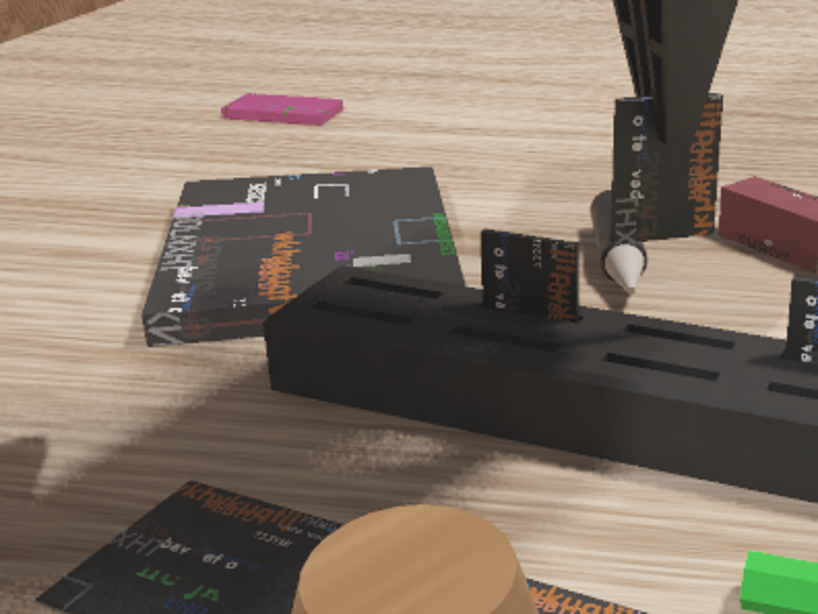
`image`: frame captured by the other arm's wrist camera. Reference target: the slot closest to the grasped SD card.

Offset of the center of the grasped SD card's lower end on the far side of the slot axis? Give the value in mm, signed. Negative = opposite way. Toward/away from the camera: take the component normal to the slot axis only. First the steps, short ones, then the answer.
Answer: Leading end at (662, 238), slot at (678, 336)
Gap along the axis ≈ 23.4 mm
Pushed straight in, it lands at (659, 332)
Its miss has a component of 3.4 px away from the camera
Scale that way ≈ 2.03 px/mm
Offset = 3.4 / 2.03 = 1.7 mm
Answer: 1.7
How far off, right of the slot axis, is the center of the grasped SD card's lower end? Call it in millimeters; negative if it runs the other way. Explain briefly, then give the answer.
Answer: Leading end at (662, 238), slot at (678, 336)
Gap along the axis ≈ 23.4 mm
Pushed straight in, it lands at (659, 332)
Its miss has a component of 19.8 px left
Scale that way ≈ 4.36 px/mm
Offset = 19.8 / 4.36 = 4.5 mm
Answer: -4.5
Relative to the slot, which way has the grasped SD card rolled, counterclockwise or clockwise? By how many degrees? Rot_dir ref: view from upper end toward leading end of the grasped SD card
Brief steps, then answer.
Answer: Across its leading end, its midline runs from (611, 243) to (712, 233)
Matched to the slot, that would run from (611, 230) to (715, 246)
So it's rolled about 39° counterclockwise
Answer: 39° counterclockwise
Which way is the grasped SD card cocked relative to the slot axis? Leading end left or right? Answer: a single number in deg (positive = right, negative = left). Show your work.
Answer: Leading end at (662, 238)
20 mm back along its center line: (667, 151)
If it were straight, that would be at (665, 152)
The difference has a component of 1.1 px right
At about 4.67 px/mm, that's 1.1 / 4.67 = 0.2 mm
Its upper end leans asin(0.2 / 20) = 1° that way, so its leading end points left
Answer: -1
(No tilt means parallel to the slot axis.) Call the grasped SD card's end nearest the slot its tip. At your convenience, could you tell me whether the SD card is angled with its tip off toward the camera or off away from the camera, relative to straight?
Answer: Toward
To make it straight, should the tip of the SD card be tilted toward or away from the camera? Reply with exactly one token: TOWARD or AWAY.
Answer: AWAY
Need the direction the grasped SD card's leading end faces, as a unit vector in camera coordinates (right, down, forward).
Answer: [-0.03, 0.93, 0.37]
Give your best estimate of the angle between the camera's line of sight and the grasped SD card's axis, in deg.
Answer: 69
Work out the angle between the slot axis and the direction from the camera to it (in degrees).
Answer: 62
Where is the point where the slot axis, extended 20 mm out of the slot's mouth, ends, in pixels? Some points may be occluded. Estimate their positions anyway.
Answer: (682, 256)
